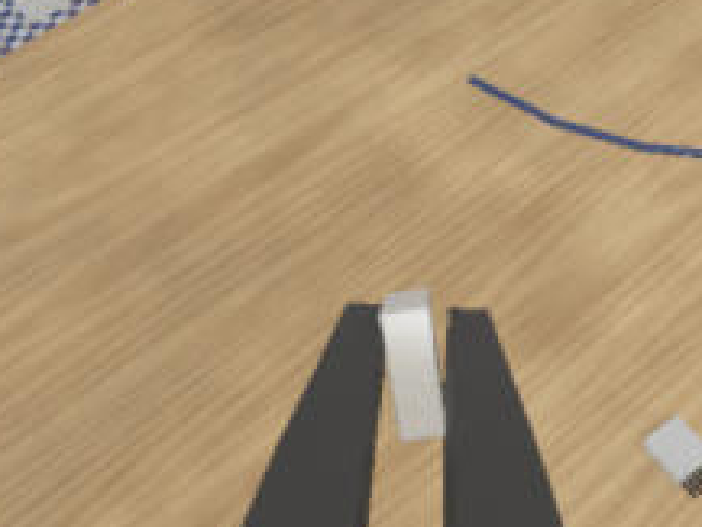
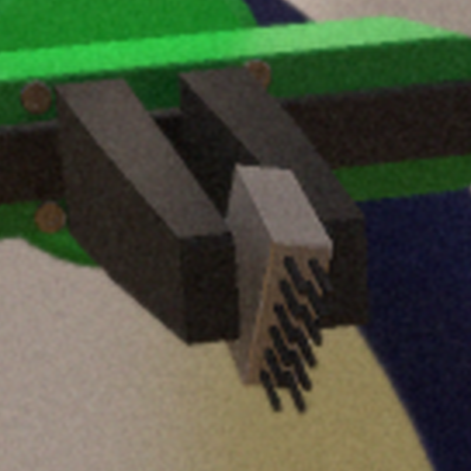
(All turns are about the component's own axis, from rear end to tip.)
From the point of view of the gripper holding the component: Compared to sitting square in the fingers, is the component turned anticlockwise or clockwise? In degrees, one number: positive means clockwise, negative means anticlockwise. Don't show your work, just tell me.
-12

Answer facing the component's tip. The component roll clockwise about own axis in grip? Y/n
Yes

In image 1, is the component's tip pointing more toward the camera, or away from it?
Away

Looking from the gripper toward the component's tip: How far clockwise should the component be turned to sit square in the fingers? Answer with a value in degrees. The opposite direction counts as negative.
12
